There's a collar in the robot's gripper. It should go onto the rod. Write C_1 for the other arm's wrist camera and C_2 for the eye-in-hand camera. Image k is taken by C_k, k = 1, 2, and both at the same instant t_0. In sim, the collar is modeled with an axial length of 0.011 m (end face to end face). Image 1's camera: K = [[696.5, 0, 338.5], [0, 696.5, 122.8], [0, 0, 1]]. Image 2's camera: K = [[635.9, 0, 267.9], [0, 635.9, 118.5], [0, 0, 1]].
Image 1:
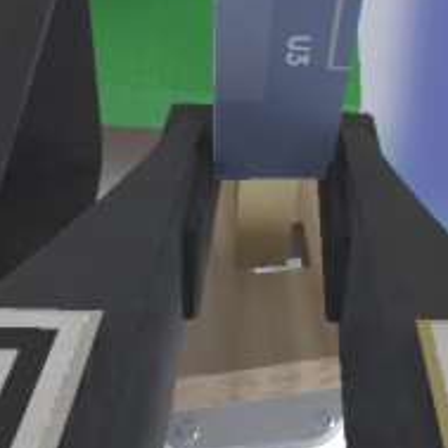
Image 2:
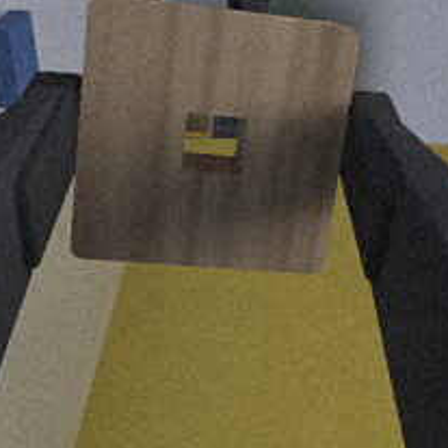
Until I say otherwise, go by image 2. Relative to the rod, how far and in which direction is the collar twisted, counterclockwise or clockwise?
It's twisted 3° clockwise.
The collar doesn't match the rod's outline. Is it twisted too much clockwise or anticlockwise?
clockwise
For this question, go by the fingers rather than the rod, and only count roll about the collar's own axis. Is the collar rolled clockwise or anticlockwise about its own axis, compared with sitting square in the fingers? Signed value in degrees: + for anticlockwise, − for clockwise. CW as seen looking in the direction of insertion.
-3
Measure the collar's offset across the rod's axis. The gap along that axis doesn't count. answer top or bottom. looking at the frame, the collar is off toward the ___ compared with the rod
bottom
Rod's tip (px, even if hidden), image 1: (259, 249)
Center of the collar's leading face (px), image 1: (280, 246)
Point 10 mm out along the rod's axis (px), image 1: (255, 284)
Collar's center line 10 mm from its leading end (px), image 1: (278, 278)
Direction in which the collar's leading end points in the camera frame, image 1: [0.08, -0.70, -0.71]
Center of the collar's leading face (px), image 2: (211, 128)
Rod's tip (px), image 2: (190, 114)
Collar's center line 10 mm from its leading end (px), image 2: (213, 142)
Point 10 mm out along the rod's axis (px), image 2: (187, 125)
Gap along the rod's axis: 1.8 mm
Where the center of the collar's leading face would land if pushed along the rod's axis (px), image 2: (211, 126)
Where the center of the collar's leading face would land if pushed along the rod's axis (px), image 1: (281, 239)
